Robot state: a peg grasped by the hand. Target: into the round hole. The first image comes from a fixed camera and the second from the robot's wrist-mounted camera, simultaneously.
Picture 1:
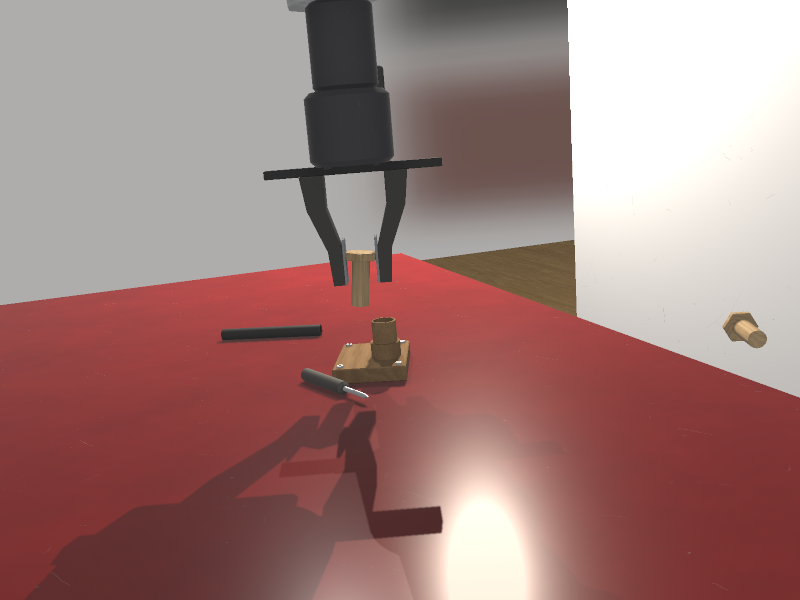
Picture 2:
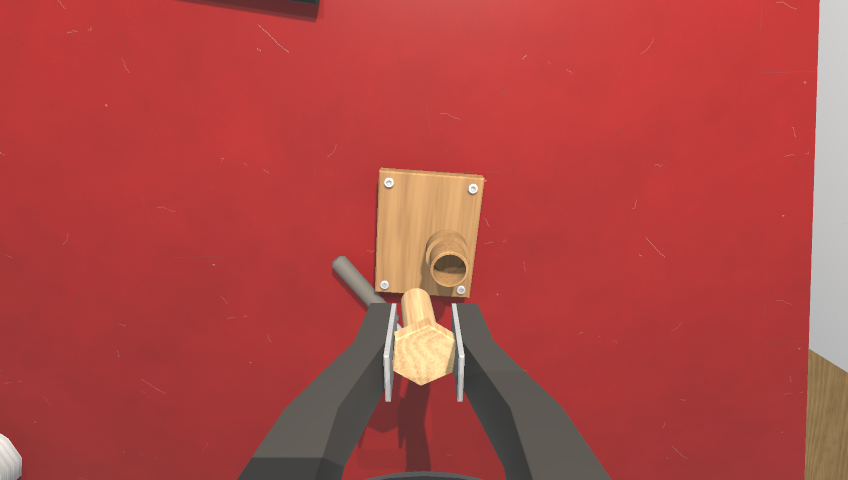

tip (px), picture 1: (360, 305)
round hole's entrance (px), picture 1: (383, 320)
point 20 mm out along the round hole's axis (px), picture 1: (381, 294)
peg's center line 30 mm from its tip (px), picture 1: (360, 264)
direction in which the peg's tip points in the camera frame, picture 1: [-0.02, 0.98, 0.21]
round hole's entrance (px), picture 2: (449, 270)
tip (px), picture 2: (415, 301)
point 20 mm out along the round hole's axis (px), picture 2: (452, 289)
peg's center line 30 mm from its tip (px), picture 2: (422, 340)
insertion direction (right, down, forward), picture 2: [0.00, -0.33, 0.94]
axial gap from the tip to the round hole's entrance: 15 mm
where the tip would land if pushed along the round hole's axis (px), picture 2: (416, 286)
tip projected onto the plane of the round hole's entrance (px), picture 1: (362, 324)

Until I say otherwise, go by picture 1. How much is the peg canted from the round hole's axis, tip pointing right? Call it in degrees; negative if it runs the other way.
-6

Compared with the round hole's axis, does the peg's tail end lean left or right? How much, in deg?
right, 6°

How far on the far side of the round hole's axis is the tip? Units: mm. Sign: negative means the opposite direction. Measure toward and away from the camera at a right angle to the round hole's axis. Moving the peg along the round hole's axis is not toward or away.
-8

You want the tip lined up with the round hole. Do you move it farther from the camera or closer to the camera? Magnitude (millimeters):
farther, 8 mm

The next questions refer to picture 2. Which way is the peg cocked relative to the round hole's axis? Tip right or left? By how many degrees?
left, 6°

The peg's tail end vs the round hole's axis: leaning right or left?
right
